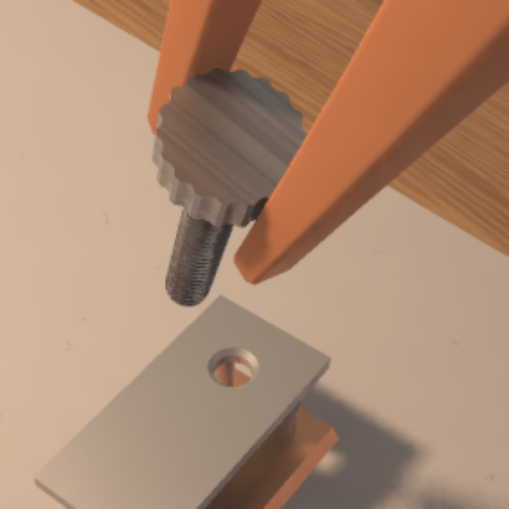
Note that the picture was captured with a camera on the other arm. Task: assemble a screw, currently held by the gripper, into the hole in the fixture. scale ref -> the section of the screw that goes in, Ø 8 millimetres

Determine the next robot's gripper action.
Swing the screw's rear end 9.2 deg to the left and 18.3 deg further from the camera, pivoting on its tip. Shift the screw 8.9 mm to the right and 5.8 mm further from the camera. Then slide it straight in.
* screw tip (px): (187, 286)
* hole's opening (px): (233, 367)
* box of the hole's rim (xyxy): [213, 351, 253, 383]
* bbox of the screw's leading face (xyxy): [165, 266, 208, 307]
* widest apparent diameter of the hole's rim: 40 px
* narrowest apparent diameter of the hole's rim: 31 px
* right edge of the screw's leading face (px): (208, 288)
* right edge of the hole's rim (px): (253, 367)
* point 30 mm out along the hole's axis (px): (237, 262)
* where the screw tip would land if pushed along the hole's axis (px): (190, 389)
